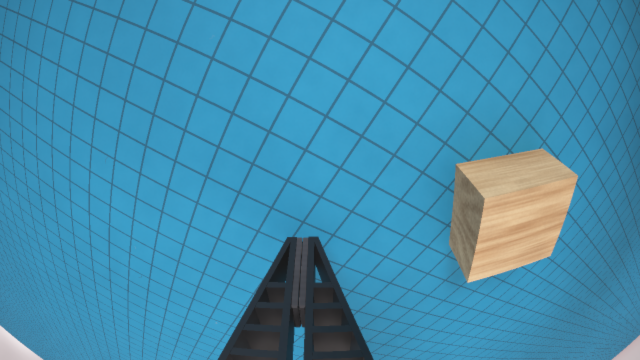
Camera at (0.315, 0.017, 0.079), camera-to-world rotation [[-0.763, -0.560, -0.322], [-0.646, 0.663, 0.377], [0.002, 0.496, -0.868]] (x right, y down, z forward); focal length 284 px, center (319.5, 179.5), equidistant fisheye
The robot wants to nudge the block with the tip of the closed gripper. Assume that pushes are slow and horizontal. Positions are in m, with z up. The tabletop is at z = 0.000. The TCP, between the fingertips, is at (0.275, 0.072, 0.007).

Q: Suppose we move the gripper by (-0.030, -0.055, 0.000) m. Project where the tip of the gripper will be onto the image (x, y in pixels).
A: (478, 192)

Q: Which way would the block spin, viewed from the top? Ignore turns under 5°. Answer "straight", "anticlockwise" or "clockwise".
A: clockwise
